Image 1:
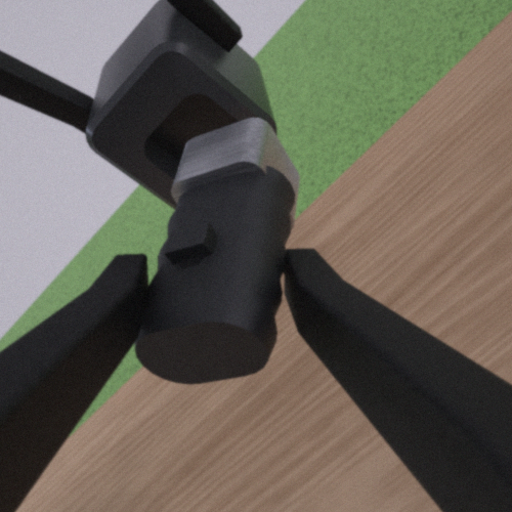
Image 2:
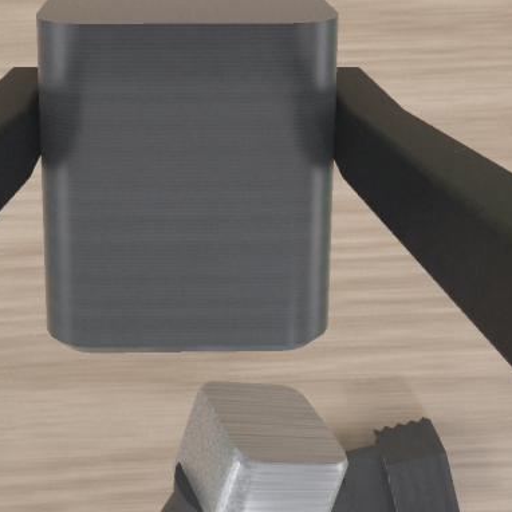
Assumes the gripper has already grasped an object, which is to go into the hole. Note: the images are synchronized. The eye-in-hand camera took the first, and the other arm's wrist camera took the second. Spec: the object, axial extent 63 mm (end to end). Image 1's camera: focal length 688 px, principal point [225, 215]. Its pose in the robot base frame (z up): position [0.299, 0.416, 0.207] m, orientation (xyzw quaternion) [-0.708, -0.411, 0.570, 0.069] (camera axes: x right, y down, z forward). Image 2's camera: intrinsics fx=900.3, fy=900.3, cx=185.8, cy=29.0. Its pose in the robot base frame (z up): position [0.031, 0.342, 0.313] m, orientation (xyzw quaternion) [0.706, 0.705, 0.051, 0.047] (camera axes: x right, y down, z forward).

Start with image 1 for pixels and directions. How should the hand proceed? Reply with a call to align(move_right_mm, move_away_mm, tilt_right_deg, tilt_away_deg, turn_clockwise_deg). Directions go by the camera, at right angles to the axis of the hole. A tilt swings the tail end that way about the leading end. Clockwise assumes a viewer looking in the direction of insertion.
align(-12.1, 10.6, 13, -11, -19)

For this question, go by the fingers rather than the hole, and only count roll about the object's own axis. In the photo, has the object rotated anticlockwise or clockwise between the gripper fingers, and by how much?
It has rotated 28° anticlockwise between the fingers.

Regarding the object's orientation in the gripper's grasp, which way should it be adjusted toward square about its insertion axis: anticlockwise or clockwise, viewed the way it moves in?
Clockwise

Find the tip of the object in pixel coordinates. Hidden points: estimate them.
[243, 161]

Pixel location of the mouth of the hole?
[199, 146]

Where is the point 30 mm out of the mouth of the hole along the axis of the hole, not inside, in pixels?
[202, 194]

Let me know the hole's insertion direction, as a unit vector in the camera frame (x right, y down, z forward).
[-0.06, -0.54, 0.84]

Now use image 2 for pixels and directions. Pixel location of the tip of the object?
[272, 420]

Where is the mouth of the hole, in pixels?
[191, 268]

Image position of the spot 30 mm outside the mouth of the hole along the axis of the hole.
[191, 410]

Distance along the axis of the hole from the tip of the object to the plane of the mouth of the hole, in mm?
32.6 mm

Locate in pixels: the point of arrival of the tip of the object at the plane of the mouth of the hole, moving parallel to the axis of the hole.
[276, 266]

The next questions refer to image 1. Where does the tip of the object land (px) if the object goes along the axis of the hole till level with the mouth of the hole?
[234, 111]

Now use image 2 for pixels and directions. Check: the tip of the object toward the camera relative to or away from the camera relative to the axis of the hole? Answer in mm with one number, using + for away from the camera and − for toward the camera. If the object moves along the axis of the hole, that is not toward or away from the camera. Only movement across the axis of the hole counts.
1.6
